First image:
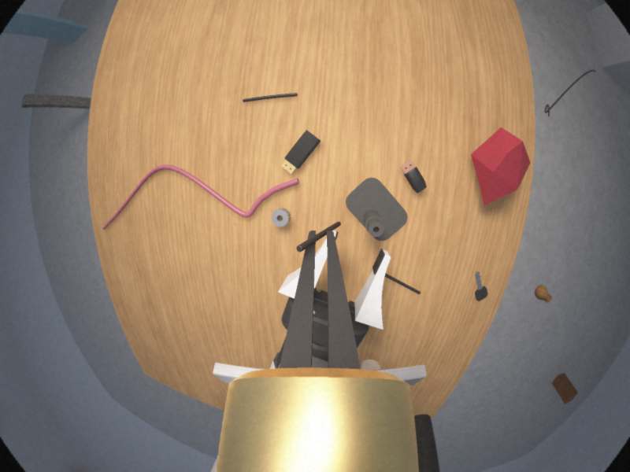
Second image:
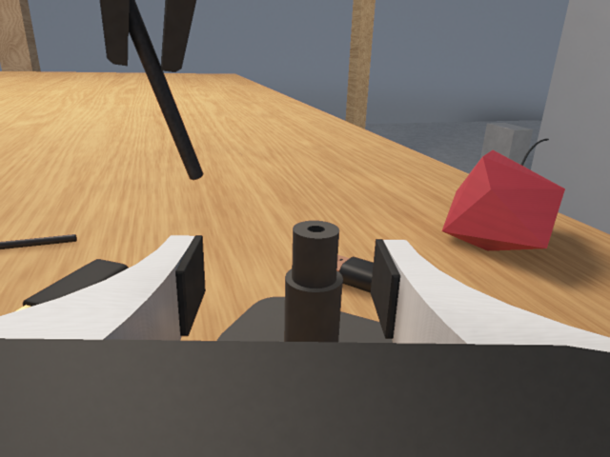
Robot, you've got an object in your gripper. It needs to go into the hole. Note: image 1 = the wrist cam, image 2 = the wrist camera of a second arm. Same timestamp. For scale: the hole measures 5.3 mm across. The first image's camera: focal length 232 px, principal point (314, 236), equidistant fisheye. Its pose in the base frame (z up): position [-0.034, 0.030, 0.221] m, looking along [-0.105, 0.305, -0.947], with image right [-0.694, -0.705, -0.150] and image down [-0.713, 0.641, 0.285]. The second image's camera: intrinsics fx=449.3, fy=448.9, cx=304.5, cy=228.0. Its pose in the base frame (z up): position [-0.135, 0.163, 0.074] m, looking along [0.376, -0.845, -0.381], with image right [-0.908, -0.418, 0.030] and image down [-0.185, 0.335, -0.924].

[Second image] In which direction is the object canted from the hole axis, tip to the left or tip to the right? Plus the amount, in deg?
right, 17°
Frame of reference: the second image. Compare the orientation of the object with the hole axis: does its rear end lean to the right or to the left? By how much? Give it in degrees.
left, 17°
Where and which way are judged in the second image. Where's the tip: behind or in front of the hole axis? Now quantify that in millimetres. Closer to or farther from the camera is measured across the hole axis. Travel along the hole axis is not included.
in front, 1 mm
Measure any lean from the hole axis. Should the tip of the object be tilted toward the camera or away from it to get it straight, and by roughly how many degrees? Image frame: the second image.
Toward the camera, 6°
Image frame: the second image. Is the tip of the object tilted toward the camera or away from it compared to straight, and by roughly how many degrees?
Away from the camera, 6°
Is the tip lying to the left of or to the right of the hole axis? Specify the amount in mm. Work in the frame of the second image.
left, 33 mm
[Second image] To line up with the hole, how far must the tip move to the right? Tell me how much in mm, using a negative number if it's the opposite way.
33
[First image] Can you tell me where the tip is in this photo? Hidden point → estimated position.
(338, 223)
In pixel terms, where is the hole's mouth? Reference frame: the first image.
(376, 229)
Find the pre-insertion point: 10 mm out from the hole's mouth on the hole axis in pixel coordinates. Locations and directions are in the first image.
(377, 232)
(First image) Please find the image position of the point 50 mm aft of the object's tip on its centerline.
(310, 241)
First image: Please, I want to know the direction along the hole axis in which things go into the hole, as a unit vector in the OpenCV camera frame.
[0.15, -0.28, 0.95]
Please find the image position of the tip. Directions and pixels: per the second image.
(197, 177)
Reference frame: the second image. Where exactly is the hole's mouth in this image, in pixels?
(316, 228)
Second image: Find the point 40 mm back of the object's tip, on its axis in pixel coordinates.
(133, 21)
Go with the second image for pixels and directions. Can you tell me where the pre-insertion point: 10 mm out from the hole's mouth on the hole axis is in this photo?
(317, 196)
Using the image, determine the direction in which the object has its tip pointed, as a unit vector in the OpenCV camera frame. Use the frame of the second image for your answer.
[0.25, 0.84, 0.48]
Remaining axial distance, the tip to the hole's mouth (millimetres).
16 mm
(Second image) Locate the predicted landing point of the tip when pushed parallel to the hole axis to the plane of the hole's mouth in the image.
(200, 231)
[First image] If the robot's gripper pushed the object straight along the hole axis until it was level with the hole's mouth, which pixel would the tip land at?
(339, 219)
